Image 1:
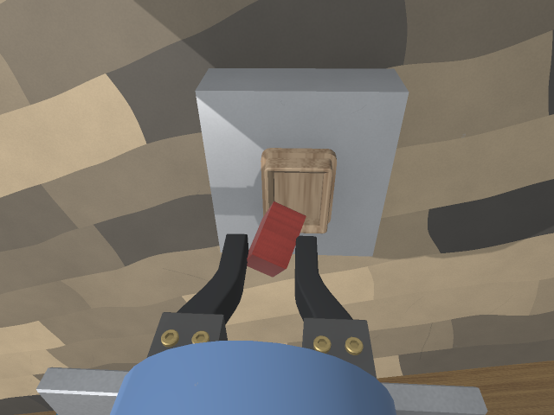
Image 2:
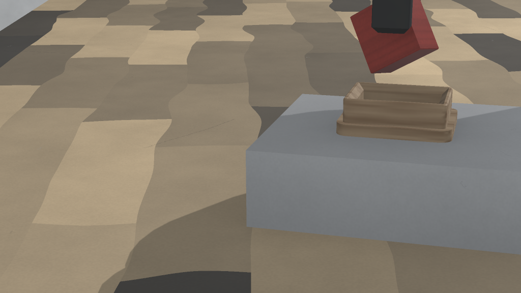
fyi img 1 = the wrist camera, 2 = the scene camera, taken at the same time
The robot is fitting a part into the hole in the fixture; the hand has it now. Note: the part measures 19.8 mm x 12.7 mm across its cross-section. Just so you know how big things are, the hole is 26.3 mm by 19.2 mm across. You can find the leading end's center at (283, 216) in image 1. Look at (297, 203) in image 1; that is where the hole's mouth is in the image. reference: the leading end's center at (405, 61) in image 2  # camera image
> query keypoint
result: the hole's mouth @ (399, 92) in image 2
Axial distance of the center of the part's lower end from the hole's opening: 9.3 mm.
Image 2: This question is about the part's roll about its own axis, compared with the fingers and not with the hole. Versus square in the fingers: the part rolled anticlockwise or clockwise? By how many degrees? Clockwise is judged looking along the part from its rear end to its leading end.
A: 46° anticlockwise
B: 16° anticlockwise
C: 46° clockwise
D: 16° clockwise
D
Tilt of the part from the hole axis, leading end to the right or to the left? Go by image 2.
right
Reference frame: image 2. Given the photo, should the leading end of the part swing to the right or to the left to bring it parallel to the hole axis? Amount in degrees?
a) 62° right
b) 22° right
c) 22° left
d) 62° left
c
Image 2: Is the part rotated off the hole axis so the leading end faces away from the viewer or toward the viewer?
toward
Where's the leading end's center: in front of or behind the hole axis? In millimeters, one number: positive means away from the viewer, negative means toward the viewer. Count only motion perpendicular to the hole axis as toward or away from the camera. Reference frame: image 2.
5
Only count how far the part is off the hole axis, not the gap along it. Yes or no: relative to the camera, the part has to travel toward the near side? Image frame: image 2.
Yes
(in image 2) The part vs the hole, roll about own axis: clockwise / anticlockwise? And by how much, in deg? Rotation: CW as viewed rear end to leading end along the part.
clockwise, 21°
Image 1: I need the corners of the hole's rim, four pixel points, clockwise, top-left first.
(272, 175), (324, 176), (319, 228), (274, 227)
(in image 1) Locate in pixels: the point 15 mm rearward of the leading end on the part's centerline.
(268, 252)
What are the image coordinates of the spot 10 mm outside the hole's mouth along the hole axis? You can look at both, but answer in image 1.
(297, 219)
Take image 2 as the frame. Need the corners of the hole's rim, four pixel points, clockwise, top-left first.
(363, 84), (442, 88), (437, 102), (354, 97)
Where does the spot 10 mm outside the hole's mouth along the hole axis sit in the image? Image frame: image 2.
(400, 62)
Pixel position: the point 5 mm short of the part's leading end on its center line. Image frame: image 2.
(399, 47)
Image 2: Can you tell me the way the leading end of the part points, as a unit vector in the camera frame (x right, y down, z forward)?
[0.32, 0.93, -0.15]
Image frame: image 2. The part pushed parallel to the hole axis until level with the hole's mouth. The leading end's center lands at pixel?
(403, 89)
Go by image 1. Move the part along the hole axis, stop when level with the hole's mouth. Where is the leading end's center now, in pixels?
(284, 201)
